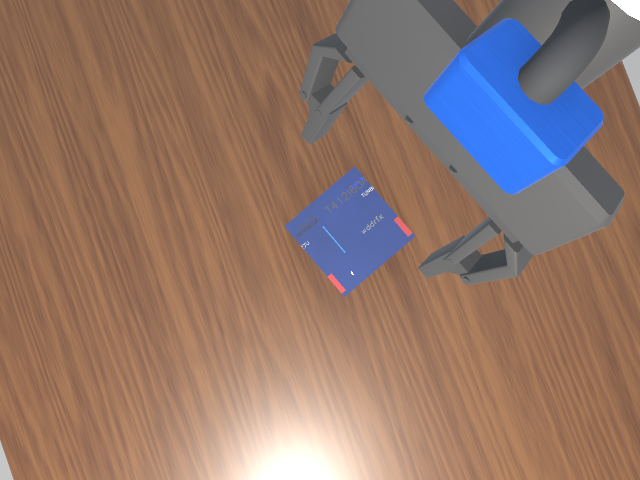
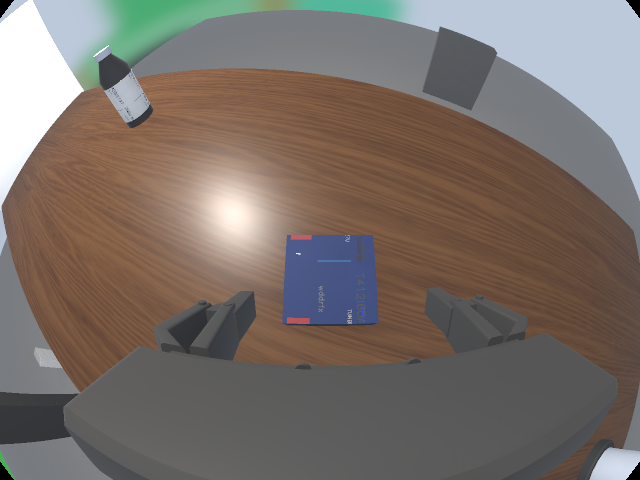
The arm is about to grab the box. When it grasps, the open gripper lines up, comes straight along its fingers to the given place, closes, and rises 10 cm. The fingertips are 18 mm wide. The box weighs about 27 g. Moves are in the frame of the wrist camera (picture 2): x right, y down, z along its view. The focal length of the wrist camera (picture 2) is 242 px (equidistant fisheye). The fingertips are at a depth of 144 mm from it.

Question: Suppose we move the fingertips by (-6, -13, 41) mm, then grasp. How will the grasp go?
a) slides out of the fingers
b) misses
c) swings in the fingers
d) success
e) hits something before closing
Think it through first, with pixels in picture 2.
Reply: Open fingertips: (261, 274) and (399, 273)
Their height above the table: 13 mm
Way in: clear.
The fingers overlap it by 18 mm from their tips.
Width at the pads: 66 mm
Once gripped, the pads press on it head-on.
Weight: about 27 g
Center of mass: (330, 281)
The pads can hold that.
Answer: d
